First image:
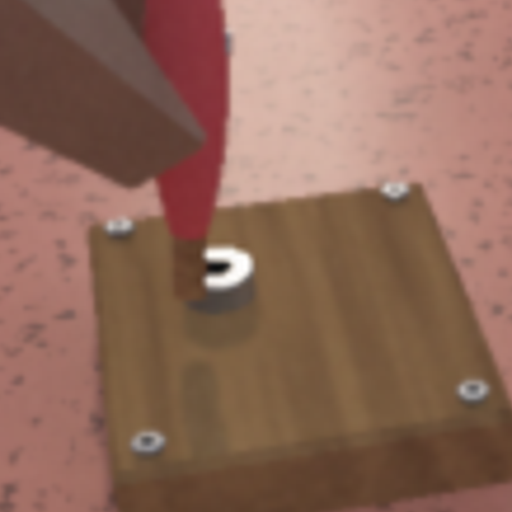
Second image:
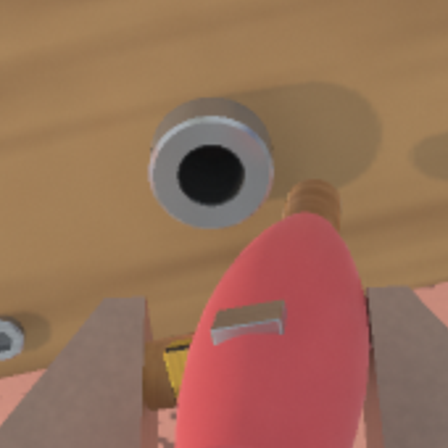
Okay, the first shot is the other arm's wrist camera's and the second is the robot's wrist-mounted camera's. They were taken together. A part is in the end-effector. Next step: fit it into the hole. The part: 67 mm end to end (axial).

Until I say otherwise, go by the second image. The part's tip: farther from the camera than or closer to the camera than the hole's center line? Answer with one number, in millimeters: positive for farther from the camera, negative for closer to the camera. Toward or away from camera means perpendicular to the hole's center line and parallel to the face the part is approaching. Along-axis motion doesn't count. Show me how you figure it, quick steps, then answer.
The second image: leading end at [314, 204], hole at [211, 175]
The first image: leading end at [189, 294], hole at [215, 267]
Let g be the gap along the axis, d the offset away from the second image's camera, and s the offset to the right in the second image
s ≈ 9.0 mm
In the second image it looks 2.4 mm out along the axis: 0.42 g + 0.9 d - 0.08 s = 2.4
In the first image it looks -3.4 mm out along the axis: 0.87 g + 0.08 d - 0.49 s = -3.4
Solving: g = 0.9 mm, d = 3.1 mm
=> 3.1
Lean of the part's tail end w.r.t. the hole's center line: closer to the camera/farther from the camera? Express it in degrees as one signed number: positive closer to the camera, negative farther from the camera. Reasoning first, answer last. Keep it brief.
Leading end at [314, 204]
30 mm back along its center line: [282, 349]
If it were straight, that would be at [340, 397]
The difference has a component of 48.0 px closer to the camera
At about 12.53 px/mm, that's 48.0 / 12.53 = 3.8 mm
Its tail end leans asin(3.8 / 30) = 7° that way, so its leading end points farther from the camera
=> 7
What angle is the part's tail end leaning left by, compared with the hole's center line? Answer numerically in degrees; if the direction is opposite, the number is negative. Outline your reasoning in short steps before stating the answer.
Leading end at [314, 204]
30 mm back along its center line: [282, 349]
If it were straight, that would be at [340, 397]
The difference has a component of 55.7 px left
At about 14.56 px/mm, that's 55.7 / 14.56 = 3.8 mm
Its tail end leans asin(3.8 / 30) = 7° that way, so its leading end points right
=> 7
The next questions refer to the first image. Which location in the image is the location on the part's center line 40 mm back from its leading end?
[185, 25]
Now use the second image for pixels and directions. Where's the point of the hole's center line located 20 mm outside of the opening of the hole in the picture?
[208, 288]
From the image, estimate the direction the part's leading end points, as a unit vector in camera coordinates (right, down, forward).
[0.11, -0.22, 0.97]
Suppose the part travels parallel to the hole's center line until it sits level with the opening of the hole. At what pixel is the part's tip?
[314, 200]
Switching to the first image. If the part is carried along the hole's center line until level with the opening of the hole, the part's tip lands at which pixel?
[190, 299]
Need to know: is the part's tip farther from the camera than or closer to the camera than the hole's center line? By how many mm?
closer, 8.4 mm
